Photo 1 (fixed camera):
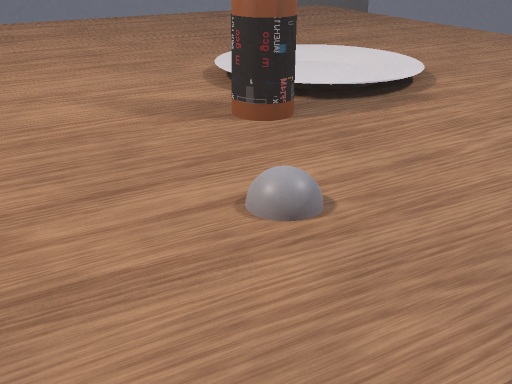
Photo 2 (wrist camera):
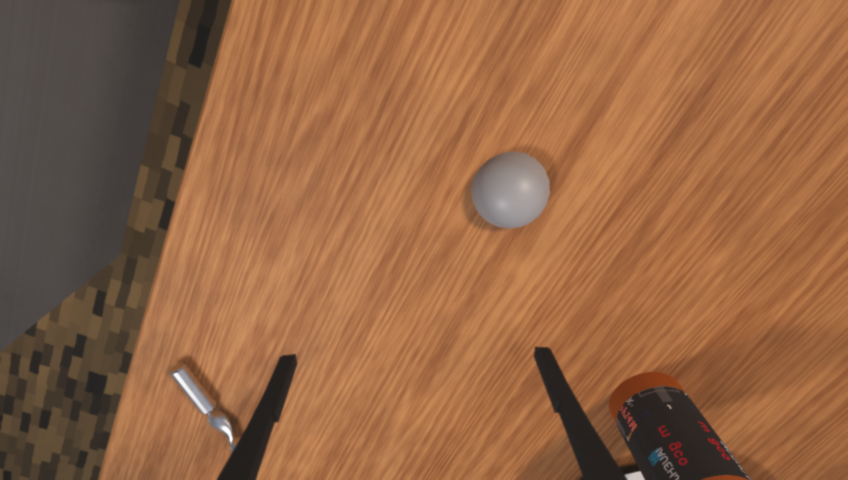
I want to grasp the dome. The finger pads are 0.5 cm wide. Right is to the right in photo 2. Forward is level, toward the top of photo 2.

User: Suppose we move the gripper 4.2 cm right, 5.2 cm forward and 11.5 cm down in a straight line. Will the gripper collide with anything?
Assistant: No
